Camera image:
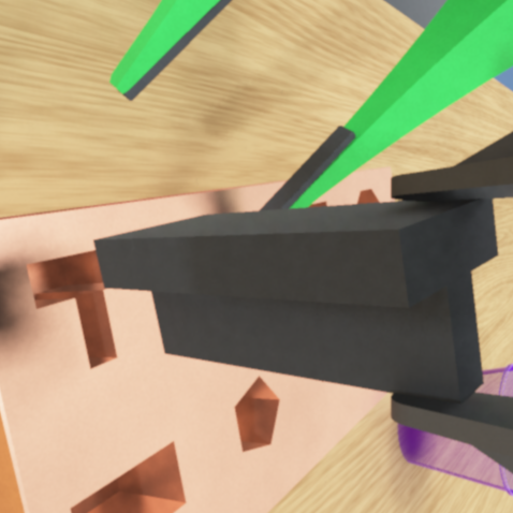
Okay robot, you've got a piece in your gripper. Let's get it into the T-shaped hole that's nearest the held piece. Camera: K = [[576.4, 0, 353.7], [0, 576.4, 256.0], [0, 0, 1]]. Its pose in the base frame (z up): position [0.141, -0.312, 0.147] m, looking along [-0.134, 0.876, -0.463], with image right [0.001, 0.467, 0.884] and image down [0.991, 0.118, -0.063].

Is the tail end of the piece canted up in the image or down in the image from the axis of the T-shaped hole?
Down

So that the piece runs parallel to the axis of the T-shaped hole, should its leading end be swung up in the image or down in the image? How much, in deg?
Down, 4 degrees

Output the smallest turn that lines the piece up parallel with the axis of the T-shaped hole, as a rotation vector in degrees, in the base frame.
[-10, -5, 0]

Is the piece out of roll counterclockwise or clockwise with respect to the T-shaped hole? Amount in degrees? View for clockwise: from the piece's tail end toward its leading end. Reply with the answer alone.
Counterclockwise, 2 degrees

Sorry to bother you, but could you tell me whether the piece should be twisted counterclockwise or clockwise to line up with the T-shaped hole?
Clockwise

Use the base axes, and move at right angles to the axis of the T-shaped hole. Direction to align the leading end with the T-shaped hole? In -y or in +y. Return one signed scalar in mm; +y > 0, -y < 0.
2.7

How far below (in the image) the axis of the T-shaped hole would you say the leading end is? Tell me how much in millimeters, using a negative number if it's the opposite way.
-3.8

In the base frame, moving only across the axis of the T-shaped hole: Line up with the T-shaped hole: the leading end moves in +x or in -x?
+x

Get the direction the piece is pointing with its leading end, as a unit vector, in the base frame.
[-0.08, 0.17, -0.98]

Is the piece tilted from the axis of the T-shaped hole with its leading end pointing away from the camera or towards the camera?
Away

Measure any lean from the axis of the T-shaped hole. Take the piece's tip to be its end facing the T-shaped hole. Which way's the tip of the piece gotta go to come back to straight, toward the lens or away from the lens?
Toward

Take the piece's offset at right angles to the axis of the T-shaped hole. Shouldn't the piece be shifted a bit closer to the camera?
No

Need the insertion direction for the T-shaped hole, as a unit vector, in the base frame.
[0.00, 0.00, -1.00]
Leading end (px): [166, 287]
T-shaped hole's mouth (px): [92, 308]
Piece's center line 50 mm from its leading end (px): [367, 299]
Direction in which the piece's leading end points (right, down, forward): [-0.79, 0.00, 0.61]
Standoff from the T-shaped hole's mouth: 25.2 mm
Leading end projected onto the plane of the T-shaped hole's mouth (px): [83, 292]
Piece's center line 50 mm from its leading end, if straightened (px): [395, 276]
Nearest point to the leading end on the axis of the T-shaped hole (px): [175, 306]
